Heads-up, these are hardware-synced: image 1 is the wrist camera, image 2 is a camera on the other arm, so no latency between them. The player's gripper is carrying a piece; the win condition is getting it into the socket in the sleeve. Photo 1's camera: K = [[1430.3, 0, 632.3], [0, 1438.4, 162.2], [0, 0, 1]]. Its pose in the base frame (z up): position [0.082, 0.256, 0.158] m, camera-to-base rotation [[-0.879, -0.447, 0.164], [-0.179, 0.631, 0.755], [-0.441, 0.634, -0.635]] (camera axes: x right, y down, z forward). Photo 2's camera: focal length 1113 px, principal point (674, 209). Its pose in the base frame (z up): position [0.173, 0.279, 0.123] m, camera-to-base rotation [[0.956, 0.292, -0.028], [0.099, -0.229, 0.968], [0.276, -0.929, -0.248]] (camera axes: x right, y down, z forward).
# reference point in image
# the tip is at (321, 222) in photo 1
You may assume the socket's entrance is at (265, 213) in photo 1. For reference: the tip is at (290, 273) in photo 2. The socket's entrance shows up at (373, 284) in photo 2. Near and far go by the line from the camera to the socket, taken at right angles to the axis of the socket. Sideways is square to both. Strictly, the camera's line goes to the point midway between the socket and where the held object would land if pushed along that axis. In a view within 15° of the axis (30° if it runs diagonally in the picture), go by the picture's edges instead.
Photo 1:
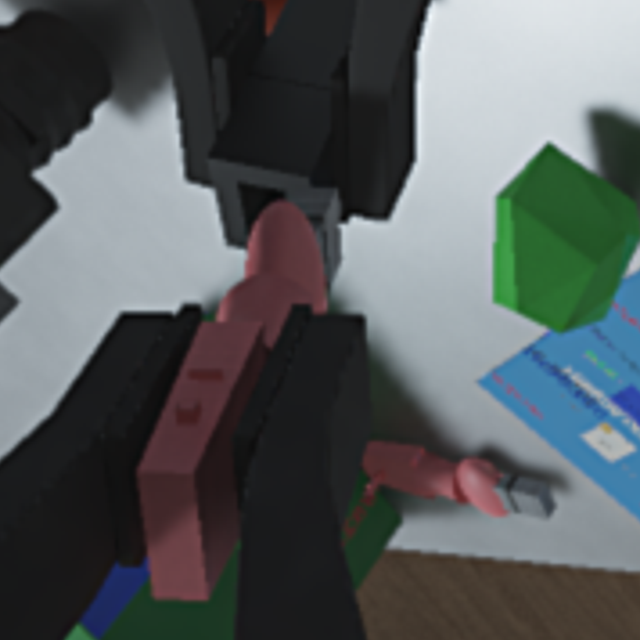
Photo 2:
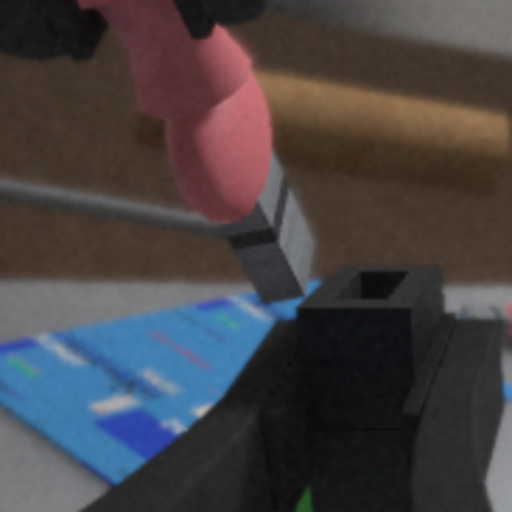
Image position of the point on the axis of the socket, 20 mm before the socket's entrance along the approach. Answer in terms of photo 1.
(198, 360)
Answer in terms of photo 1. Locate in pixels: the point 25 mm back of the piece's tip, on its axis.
(269, 333)
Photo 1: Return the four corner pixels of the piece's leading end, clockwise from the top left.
(299, 187), (337, 188), (342, 256), (304, 255)
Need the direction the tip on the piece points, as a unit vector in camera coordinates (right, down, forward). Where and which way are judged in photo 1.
[-0.01, -0.37, 0.93]
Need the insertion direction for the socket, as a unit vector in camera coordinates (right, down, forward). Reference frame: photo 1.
[0.18, -0.73, 0.66]
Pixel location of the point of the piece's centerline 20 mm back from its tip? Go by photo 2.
(212, 117)
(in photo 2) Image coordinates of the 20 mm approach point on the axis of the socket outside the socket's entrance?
(361, 97)
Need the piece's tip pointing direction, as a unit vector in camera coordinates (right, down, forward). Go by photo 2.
[0.13, 0.75, 0.65]
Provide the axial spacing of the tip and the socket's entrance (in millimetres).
2.3
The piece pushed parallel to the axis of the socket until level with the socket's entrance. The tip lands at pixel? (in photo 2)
(291, 294)
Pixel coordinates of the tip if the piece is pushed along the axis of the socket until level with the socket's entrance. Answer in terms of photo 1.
(327, 206)
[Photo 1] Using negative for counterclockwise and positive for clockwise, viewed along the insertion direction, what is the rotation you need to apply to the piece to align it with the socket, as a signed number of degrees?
+6°
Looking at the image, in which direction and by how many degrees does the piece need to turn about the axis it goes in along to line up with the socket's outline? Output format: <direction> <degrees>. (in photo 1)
clockwise 6
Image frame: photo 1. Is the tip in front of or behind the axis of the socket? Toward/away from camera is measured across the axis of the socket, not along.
In front
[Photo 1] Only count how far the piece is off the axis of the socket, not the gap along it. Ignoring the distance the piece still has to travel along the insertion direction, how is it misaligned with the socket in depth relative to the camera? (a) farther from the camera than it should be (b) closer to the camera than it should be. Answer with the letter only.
b
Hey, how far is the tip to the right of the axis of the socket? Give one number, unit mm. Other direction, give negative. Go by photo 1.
5.9
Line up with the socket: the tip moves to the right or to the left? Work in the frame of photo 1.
Left
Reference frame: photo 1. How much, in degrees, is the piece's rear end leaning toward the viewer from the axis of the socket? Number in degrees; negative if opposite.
28
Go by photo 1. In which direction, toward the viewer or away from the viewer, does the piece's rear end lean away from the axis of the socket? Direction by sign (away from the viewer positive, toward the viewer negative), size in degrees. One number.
-28
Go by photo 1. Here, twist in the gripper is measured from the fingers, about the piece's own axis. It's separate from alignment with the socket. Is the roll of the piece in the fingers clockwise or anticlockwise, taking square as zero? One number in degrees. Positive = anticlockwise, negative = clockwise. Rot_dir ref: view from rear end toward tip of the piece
0
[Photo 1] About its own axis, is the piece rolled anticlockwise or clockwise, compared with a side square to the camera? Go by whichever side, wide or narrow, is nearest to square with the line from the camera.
Anticlockwise
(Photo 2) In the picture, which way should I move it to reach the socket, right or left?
right
